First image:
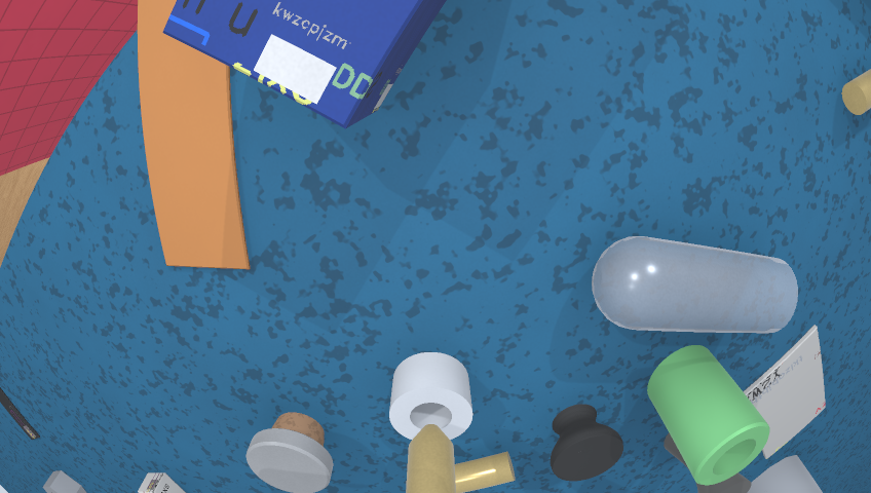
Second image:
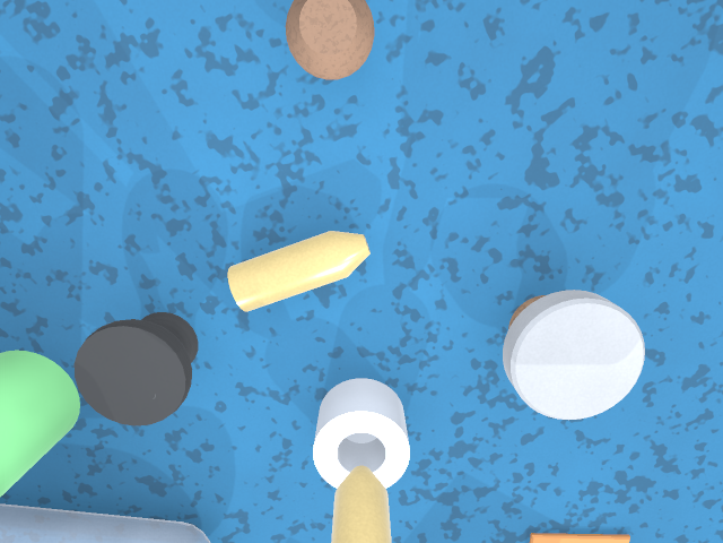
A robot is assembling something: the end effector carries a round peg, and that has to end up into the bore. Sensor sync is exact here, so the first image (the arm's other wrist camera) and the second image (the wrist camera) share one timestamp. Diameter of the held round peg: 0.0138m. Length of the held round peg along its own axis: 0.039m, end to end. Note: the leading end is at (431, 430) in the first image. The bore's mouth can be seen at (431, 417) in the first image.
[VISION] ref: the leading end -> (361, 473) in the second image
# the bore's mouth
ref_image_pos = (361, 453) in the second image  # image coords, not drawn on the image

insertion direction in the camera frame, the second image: [0.00, -0.27, 0.96]
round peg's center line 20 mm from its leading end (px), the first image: (431, 477)
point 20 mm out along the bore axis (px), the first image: (431, 463)
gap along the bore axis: 0.7 cm
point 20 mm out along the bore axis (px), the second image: (361, 507)
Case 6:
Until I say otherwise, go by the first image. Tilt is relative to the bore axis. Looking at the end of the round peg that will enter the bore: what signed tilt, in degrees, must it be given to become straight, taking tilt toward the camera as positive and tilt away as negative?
3°
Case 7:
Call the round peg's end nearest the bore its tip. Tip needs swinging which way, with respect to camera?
Toward the camera.
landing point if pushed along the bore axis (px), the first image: (431, 415)
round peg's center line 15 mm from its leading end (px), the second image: (361, 520)
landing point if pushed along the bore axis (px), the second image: (361, 457)
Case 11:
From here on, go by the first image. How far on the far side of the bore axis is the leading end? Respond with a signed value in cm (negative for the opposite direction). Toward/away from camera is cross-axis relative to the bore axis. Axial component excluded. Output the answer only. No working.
-0.1
